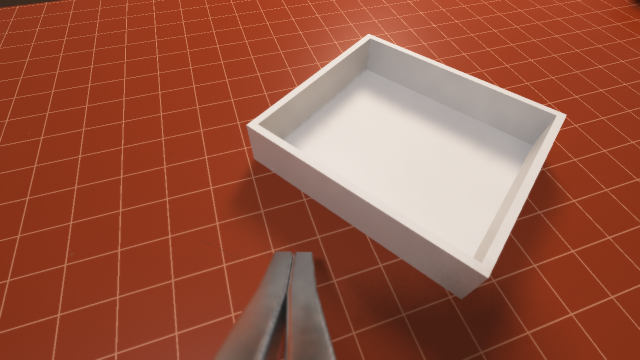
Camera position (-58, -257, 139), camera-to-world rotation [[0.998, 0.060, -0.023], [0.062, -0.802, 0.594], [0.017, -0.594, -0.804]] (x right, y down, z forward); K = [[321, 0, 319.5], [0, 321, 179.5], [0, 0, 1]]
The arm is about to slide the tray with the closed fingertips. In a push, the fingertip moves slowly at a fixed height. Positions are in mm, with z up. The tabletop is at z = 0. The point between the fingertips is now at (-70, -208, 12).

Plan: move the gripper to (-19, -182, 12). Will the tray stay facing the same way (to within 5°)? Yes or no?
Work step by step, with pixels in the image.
The push goes from (293, 266) to (411, 217).
In the image, it goes mostly right.
The center of mass is at (402, 143). Projected to the push's height, it's at (404, 138).
The push's line passes below the center of mass.
Pushing right, below the center of mass, turns it counterclockwise.
Answer: No
